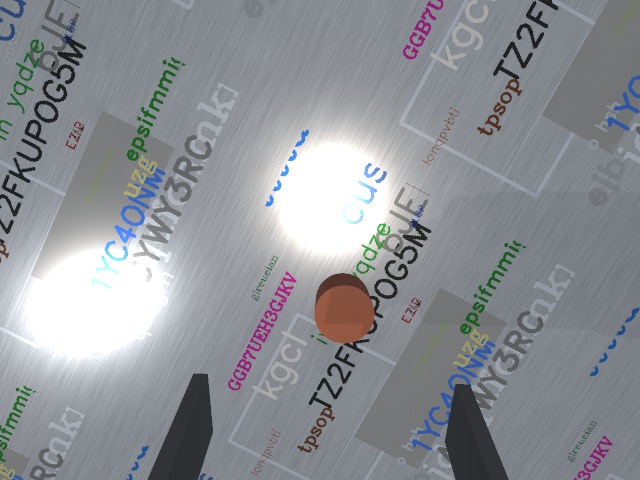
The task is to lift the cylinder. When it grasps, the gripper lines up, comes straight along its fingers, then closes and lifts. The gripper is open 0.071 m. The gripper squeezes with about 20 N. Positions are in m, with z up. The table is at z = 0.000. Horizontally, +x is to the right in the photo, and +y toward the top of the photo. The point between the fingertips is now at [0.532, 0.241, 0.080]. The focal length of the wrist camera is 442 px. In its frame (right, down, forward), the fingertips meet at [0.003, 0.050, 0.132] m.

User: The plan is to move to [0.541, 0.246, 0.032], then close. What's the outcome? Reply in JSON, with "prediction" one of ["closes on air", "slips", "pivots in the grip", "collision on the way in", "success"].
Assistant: {"prediction": "closes on air"}

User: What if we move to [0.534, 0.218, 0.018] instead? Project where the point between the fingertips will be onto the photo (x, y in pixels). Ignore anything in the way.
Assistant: [333, 382]
